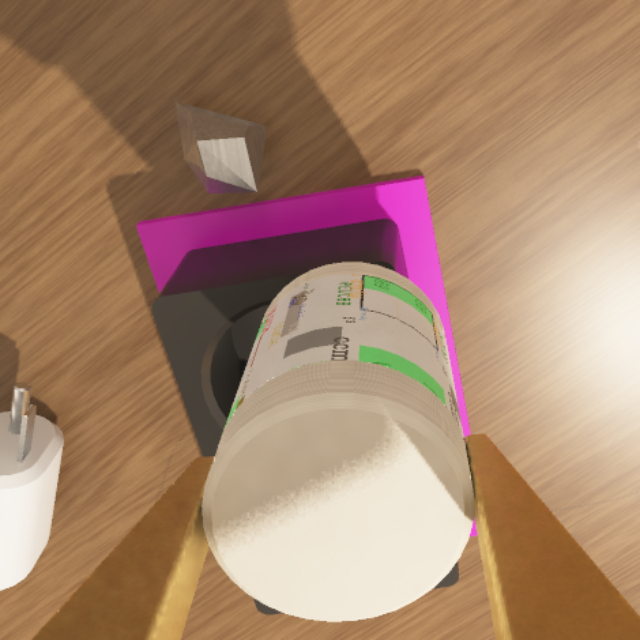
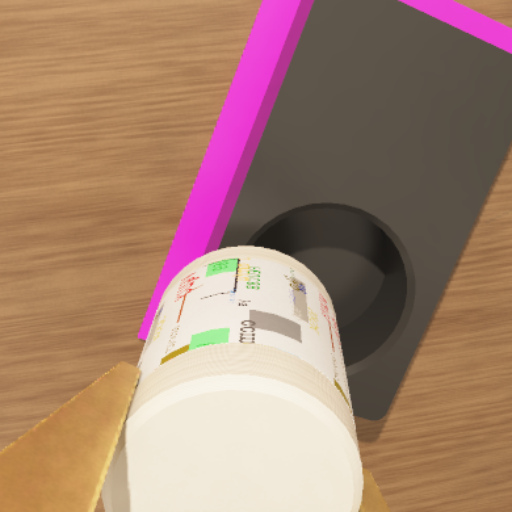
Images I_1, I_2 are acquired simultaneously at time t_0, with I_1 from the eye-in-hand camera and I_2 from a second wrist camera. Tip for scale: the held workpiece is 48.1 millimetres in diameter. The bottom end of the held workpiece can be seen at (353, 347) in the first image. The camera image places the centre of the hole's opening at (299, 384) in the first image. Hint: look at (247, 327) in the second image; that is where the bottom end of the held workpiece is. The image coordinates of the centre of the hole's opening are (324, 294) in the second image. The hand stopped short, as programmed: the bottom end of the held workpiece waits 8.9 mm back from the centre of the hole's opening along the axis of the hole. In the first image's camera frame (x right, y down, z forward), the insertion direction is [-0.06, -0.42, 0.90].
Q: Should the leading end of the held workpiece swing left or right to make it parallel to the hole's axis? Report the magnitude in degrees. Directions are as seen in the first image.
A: Right, 1.3°
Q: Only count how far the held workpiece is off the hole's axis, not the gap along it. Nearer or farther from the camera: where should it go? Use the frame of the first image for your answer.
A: farther
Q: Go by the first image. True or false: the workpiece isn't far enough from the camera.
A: True
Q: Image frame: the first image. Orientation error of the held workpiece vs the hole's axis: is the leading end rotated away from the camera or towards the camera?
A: Away
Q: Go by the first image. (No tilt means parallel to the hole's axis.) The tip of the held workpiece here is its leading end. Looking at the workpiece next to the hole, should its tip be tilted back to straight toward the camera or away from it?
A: Its tip should be tilted back toward the camera.
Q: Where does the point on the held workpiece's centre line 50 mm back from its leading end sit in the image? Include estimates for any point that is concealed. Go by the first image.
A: (345, 445)
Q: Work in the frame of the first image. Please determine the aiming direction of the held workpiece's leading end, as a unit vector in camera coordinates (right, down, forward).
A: [-0.11, -0.35, 0.93]
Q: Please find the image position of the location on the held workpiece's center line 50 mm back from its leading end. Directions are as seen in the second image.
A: (239, 423)
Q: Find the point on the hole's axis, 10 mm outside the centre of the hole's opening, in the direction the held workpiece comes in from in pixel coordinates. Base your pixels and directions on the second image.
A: (329, 306)
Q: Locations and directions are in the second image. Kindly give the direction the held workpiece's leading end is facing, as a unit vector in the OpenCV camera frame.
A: [-0.11, -0.35, 0.93]
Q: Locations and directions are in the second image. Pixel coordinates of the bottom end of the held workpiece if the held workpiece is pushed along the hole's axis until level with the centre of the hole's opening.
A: (245, 316)
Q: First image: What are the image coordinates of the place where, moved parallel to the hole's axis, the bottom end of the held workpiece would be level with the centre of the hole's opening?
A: (355, 331)
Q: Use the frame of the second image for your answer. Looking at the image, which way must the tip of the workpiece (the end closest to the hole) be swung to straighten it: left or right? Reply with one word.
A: left
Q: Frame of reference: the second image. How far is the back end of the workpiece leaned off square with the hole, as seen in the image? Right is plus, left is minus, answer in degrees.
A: -4.9°
